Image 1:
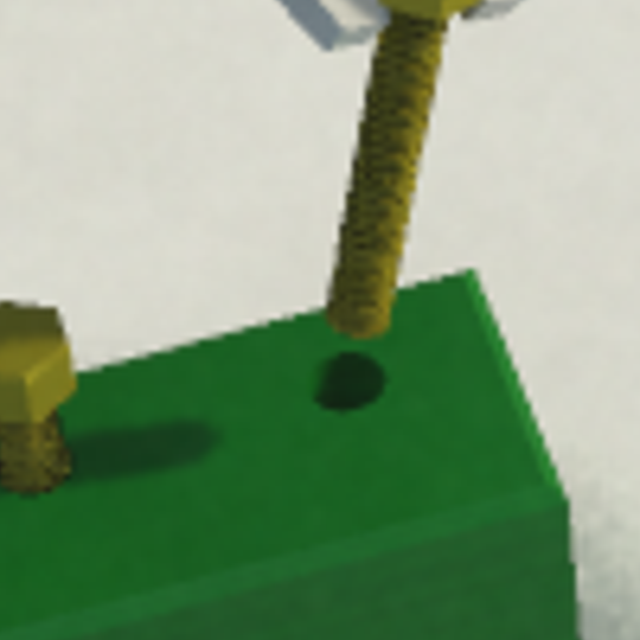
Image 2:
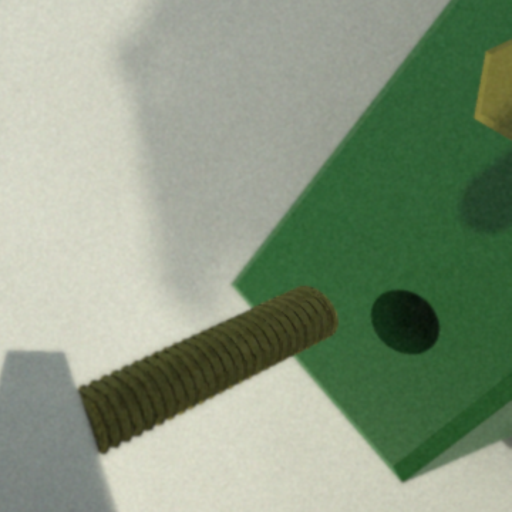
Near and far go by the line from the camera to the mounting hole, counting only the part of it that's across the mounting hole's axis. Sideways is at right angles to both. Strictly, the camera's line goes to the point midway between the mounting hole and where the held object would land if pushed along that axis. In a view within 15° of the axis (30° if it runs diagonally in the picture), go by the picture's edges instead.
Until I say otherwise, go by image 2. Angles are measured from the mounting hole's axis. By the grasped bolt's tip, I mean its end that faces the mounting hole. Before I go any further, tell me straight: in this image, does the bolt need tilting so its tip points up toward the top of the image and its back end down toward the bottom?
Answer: No

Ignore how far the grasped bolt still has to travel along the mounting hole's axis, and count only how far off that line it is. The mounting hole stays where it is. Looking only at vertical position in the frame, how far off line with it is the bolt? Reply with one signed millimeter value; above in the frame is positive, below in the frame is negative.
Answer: +3 mm

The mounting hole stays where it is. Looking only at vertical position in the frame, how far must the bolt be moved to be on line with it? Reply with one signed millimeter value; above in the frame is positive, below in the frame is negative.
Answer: -3 mm

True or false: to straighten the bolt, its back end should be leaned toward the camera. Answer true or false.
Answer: true

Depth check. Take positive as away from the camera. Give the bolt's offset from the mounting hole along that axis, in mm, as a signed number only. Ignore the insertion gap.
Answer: +3

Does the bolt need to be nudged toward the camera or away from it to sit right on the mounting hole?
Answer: Toward it

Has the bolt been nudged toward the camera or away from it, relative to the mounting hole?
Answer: Away from it
